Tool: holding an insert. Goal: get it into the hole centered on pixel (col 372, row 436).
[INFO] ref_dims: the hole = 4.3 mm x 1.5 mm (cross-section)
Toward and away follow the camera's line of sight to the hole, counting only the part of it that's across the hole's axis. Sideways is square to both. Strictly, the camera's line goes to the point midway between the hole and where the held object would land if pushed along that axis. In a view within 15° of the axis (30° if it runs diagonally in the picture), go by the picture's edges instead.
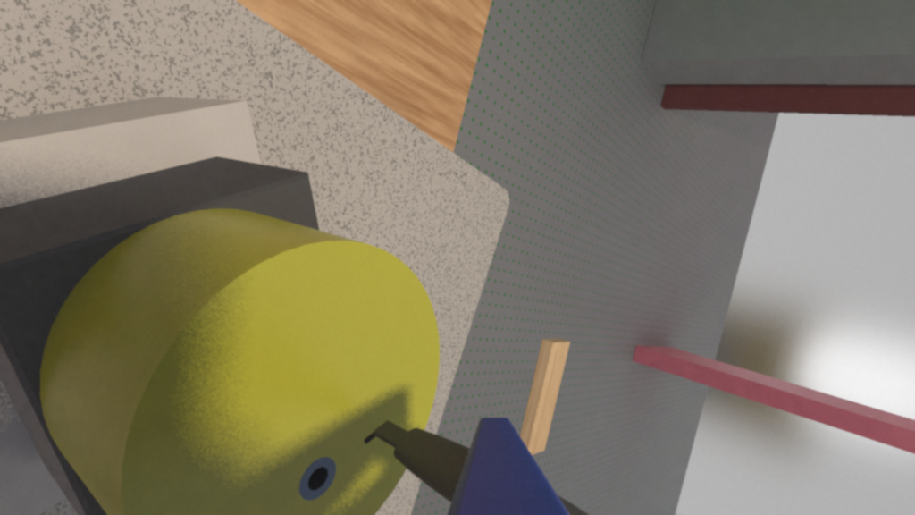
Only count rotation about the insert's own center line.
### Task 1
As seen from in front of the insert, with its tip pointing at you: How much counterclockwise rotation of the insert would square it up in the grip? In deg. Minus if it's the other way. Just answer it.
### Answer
+8
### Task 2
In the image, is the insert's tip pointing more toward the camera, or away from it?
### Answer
Away
